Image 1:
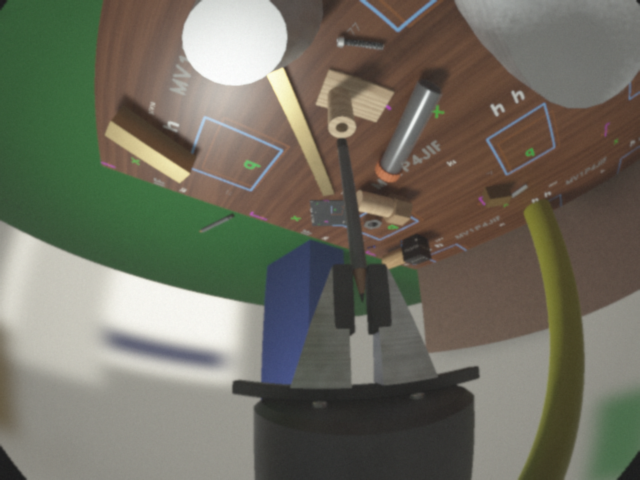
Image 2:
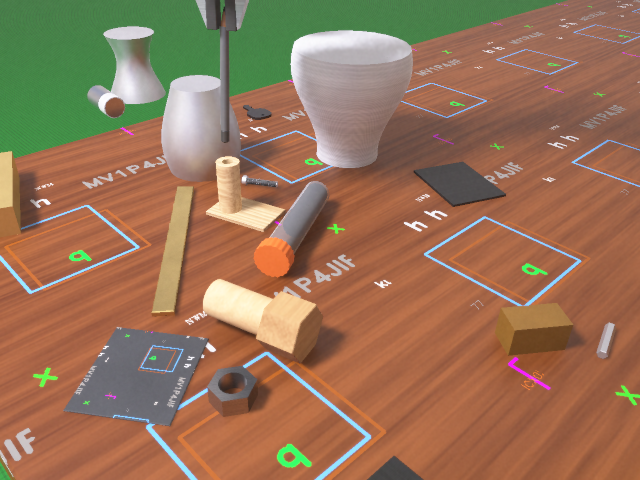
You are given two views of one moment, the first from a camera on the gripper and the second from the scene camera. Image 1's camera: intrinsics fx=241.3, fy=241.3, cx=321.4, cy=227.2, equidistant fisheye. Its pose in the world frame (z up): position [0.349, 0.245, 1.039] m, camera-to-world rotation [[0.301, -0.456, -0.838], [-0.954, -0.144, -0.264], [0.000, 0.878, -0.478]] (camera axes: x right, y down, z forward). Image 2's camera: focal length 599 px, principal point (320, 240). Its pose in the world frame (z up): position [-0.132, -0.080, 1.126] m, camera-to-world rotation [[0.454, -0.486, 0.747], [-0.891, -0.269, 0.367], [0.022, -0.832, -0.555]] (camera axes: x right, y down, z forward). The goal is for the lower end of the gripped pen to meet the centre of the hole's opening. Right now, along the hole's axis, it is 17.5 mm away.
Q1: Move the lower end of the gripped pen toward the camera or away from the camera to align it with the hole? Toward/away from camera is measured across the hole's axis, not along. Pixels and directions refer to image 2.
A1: Toward

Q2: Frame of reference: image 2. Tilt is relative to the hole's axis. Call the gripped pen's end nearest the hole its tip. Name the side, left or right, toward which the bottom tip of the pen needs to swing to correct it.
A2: right

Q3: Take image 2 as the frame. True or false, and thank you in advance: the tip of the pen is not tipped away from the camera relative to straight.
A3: True

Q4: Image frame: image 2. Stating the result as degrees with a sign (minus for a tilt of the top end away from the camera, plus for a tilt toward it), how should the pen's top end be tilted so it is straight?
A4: +4.5°
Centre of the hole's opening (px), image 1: (342, 127)
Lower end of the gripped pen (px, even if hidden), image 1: (341, 140)
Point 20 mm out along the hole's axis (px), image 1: (343, 145)
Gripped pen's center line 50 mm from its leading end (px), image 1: (349, 195)
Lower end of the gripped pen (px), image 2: (225, 141)
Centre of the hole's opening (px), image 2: (227, 161)
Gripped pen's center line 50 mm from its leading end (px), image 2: (224, 82)
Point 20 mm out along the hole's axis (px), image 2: (226, 140)
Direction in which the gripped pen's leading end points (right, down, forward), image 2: [-0.07, 0.88, 0.48]
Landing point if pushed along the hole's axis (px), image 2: (226, 160)
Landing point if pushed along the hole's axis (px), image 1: (340, 125)

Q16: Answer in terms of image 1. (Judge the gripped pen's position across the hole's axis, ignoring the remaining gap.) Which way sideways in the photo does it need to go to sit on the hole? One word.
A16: right

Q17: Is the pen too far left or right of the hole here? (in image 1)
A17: left
